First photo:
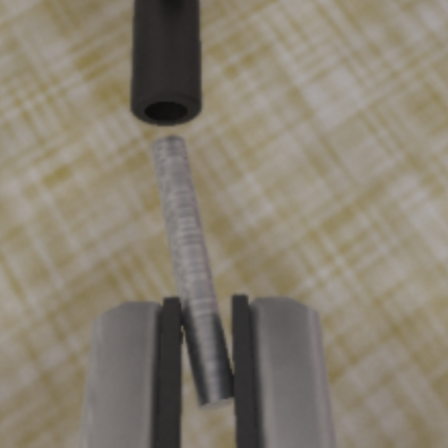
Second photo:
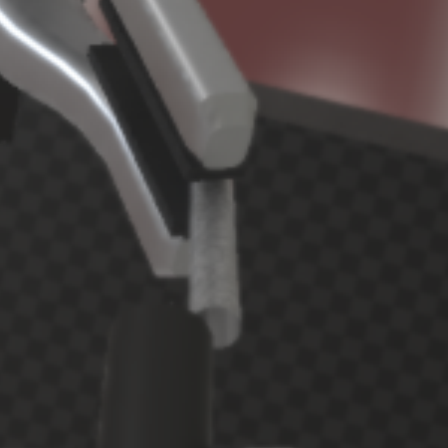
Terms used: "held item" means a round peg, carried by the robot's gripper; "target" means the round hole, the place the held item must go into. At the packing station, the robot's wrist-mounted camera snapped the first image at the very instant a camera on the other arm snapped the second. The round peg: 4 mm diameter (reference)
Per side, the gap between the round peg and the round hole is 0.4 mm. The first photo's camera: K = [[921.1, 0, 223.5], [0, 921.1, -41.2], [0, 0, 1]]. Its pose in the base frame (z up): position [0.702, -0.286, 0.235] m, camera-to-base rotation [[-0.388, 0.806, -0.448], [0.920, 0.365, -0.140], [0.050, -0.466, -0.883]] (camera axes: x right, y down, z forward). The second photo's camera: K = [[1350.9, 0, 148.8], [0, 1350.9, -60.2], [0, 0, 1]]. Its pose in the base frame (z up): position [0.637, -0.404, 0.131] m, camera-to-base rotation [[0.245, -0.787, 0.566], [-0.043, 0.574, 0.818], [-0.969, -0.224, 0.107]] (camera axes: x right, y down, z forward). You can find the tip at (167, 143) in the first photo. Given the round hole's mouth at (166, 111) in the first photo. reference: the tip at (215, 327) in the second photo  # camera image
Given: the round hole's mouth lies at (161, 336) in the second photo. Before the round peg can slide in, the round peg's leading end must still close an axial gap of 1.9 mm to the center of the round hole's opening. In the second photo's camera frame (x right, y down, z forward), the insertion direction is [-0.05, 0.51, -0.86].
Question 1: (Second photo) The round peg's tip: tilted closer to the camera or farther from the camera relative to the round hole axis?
closer

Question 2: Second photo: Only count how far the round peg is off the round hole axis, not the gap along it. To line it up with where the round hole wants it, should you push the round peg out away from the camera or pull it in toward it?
Pull in

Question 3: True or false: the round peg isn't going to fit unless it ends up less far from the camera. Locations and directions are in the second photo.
True

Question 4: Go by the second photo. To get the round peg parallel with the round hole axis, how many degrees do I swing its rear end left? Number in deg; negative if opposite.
-1
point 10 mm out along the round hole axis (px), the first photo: (165, 196)
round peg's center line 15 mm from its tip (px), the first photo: (192, 272)
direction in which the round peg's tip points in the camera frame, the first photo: [-0.21, -0.79, 0.58]
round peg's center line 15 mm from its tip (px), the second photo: (212, 223)
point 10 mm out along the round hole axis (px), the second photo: (166, 245)
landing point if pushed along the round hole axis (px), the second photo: (215, 346)
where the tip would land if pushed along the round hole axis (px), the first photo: (167, 128)

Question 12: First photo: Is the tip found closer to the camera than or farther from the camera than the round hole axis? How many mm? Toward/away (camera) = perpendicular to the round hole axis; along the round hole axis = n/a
4.3 mm farther

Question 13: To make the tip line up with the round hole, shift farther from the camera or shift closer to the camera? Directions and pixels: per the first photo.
closer
